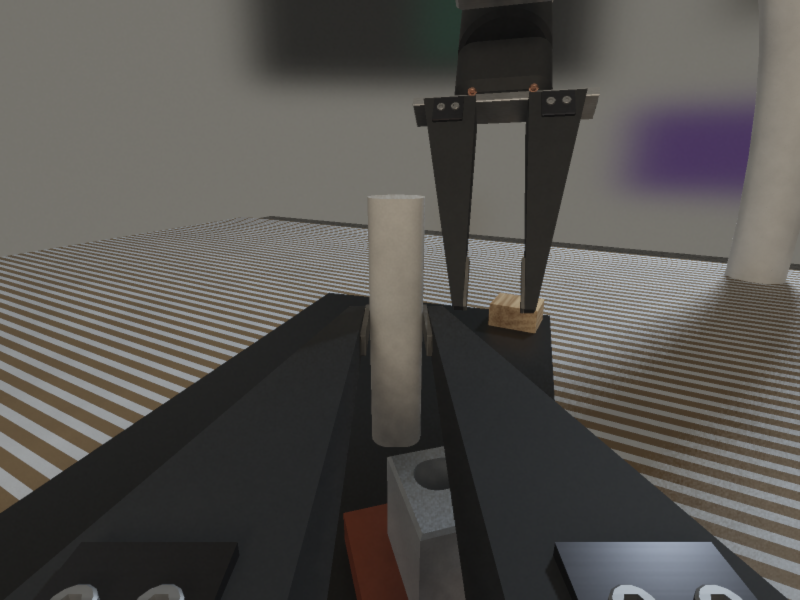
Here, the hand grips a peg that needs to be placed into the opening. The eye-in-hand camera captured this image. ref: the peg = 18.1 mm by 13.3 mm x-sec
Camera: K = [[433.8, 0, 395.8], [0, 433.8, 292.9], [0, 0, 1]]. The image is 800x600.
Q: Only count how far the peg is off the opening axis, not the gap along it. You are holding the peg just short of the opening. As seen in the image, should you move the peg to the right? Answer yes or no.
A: Yes
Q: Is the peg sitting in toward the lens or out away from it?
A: out
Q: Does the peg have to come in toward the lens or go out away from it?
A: in
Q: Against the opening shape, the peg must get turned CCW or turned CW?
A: CCW
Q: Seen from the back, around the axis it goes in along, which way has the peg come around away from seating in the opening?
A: Clockwise
